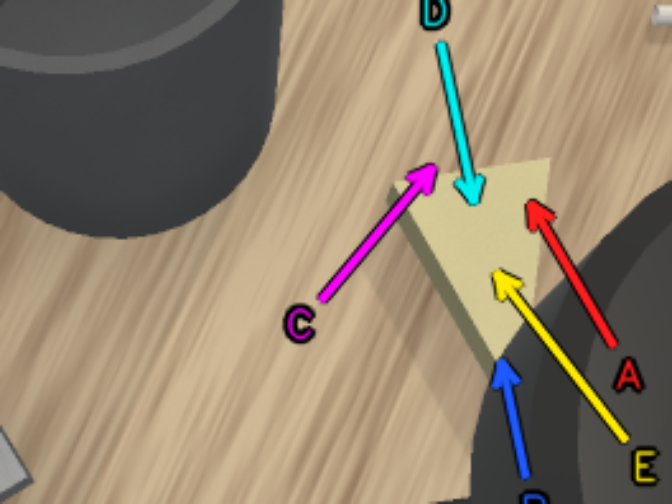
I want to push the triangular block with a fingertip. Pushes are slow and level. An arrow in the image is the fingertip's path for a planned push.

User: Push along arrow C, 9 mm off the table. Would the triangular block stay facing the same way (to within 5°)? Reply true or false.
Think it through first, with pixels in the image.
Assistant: The push goes from (323, 298) to (431, 168).
In the image, it goes mostly up.
The center of mass is at (481, 254).
The push's line passes left of the center of mass.
Pushing up, left of the center of mass, turns it clockwise.
Answer: false
